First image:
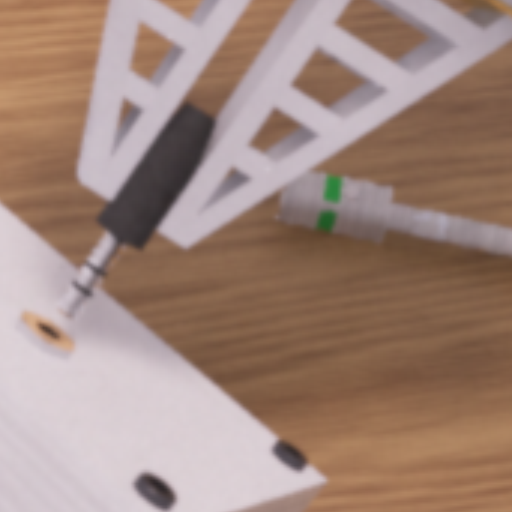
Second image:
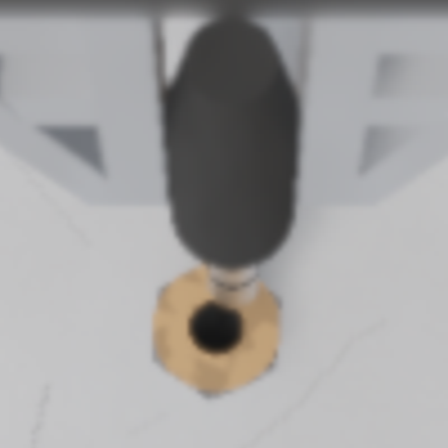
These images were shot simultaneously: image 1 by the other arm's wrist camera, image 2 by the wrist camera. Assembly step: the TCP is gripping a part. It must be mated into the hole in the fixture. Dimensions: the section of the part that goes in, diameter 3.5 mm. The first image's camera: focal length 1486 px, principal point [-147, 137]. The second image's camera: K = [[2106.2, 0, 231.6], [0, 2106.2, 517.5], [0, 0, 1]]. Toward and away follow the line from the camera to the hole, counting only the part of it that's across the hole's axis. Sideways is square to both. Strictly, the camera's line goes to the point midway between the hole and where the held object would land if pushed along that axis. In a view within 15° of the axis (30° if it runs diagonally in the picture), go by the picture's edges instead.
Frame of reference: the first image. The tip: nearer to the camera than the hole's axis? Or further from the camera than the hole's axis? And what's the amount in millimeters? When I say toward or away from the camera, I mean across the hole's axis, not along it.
2.5 mm further

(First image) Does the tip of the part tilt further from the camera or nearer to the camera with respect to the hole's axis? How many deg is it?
7° nearer

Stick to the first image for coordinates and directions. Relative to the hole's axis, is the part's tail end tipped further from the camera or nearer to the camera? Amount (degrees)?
7° further

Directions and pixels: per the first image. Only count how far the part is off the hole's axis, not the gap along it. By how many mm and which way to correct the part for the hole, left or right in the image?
0.7 mm left
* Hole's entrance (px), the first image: [48, 330]
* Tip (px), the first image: [65, 314]
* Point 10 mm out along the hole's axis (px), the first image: [85, 275]
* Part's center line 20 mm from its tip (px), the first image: [141, 200]
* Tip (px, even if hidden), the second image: [233, 287]
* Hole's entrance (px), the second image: [216, 327]
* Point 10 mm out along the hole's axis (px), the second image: [211, 296]
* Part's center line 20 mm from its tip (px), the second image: [232, 173]
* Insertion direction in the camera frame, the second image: [0.03, 0.12, 0.99]
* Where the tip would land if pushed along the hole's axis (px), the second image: [234, 296]
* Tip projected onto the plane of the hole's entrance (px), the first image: [55, 329]

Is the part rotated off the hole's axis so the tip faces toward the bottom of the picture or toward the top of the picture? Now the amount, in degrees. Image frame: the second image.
7° down

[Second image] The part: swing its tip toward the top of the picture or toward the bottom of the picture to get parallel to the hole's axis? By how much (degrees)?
7° up
